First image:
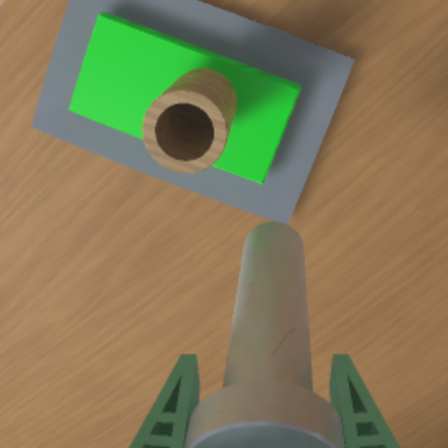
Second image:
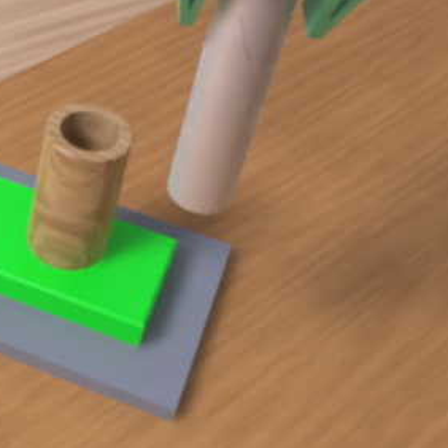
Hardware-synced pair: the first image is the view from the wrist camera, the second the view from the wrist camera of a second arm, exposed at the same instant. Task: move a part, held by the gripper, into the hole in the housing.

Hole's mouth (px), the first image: (184, 132)
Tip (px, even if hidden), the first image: (273, 245)
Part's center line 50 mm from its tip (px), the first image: (269, 342)
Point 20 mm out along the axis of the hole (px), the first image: (173, 150)
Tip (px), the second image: (198, 195)
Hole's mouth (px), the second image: (89, 130)
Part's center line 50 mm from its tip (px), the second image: (240, 53)
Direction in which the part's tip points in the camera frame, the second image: [-0.05, 0.73, 0.68]
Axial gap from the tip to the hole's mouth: 8.8 mm
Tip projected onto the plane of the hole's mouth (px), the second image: (191, 217)
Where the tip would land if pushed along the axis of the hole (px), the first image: (273, 233)
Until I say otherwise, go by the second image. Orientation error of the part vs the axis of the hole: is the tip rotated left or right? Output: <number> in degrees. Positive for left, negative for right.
-1
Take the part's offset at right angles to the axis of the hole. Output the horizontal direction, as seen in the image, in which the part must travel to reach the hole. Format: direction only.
left
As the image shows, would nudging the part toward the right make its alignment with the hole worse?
Yes
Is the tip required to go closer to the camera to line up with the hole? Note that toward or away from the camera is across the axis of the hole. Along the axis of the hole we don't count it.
No
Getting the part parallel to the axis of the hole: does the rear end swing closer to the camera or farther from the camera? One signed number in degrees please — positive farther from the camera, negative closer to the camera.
1
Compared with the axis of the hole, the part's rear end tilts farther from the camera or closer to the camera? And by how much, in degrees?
Closer, 1°
